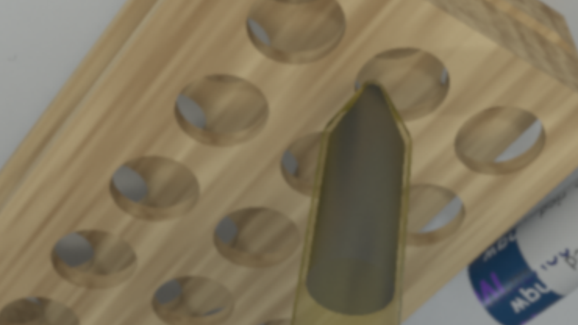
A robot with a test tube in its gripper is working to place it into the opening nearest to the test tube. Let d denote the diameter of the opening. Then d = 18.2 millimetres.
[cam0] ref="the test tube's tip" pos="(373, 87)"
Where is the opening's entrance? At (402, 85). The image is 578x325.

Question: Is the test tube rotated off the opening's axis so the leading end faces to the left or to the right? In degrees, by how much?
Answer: Right, 9 degrees
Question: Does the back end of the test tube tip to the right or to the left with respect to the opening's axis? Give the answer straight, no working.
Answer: Left
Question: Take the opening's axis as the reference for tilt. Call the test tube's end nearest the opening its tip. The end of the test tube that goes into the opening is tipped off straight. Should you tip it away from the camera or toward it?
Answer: away
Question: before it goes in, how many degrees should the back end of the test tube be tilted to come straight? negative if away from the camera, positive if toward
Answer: +2°
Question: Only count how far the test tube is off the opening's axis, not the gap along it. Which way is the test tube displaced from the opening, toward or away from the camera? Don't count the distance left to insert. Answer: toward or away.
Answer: toward
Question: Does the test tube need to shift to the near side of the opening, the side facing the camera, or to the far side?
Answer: far
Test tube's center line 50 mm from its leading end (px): (347, 312)
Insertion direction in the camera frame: [-0.03, -0.53, 0.85]
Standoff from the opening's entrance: 1.7 mm
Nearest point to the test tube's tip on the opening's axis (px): (403, 91)
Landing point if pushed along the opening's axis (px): (372, 82)
